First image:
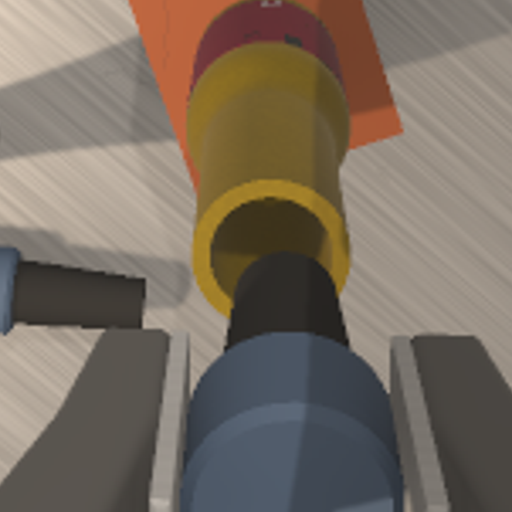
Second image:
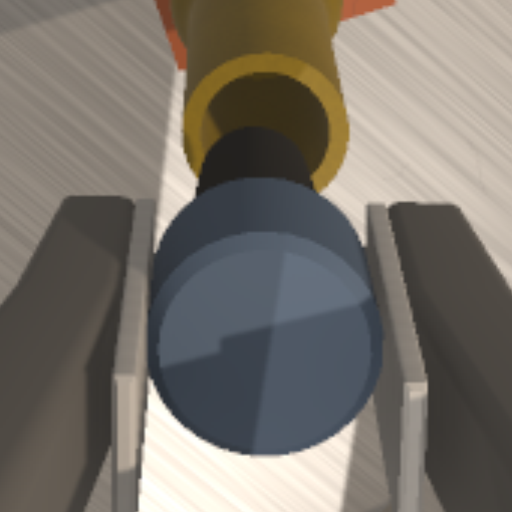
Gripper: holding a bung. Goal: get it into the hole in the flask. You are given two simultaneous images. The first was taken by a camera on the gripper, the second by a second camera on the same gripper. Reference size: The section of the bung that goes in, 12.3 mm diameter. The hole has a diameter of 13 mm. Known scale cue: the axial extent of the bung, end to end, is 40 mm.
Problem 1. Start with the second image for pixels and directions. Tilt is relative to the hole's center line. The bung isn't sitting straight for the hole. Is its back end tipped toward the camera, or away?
Toward

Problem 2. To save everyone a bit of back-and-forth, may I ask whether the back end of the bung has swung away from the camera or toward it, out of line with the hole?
Toward

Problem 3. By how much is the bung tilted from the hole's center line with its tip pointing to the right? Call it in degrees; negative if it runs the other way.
0

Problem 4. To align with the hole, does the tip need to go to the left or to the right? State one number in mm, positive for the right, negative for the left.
1

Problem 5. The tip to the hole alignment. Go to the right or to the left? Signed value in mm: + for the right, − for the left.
1
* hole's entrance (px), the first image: (271, 256)
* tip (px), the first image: (285, 299)
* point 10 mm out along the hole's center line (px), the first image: (271, 289)
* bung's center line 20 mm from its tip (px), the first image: (288, 393)
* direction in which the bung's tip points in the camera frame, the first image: [0.04, -0.29, 0.96]
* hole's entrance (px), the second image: (265, 133)
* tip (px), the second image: (254, 178)
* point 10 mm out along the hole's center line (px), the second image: (267, 168)
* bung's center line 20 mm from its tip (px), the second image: (258, 254)
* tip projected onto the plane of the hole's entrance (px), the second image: (252, 133)
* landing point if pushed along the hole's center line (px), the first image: (283, 256)

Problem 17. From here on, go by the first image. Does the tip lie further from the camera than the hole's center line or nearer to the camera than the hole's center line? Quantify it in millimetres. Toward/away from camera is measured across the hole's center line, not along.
0 mm

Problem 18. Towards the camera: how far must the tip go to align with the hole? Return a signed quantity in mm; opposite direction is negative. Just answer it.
0
